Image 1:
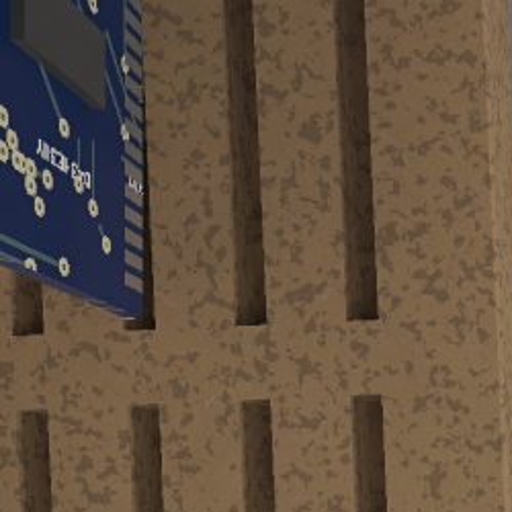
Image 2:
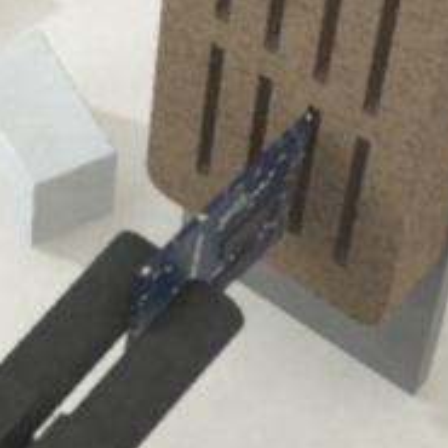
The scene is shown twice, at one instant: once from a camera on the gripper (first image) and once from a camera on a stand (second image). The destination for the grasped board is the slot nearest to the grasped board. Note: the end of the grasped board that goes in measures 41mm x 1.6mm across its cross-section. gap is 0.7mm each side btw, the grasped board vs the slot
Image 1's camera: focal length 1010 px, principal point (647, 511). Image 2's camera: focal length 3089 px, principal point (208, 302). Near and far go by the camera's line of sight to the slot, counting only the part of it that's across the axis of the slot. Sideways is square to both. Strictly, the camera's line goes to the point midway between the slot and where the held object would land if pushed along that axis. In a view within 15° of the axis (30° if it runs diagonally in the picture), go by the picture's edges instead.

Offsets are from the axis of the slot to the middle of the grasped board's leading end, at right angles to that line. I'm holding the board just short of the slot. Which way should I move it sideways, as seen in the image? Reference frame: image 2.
Right.

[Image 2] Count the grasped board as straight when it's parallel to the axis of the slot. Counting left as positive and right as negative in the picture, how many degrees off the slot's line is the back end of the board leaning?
4°

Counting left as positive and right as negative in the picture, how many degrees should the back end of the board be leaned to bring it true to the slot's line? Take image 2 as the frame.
-4°

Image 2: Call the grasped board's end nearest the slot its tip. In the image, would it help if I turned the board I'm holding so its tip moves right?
No

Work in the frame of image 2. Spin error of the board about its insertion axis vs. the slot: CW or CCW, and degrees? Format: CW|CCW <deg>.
CW 3

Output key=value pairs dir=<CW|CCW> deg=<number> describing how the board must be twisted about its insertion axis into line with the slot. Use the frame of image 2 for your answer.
dir=CCW deg=3
